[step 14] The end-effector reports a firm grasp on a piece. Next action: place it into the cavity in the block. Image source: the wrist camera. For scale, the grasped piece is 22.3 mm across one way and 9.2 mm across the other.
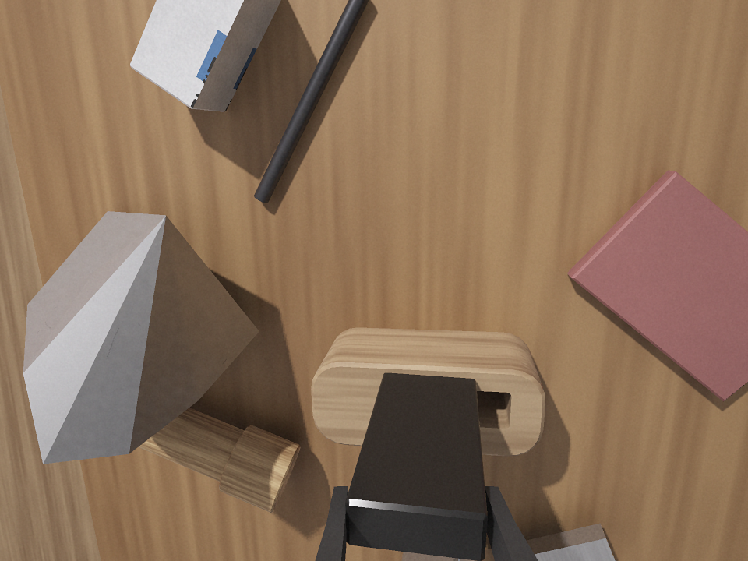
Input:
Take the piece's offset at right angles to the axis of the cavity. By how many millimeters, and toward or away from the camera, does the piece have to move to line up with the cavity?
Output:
4 mm away from the camera.

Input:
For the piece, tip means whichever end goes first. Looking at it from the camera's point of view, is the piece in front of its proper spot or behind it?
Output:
front

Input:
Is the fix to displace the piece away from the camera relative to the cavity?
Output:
Yes

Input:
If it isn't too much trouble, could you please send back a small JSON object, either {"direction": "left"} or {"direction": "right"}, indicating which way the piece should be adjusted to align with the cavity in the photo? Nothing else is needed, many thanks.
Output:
{"direction": "right"}
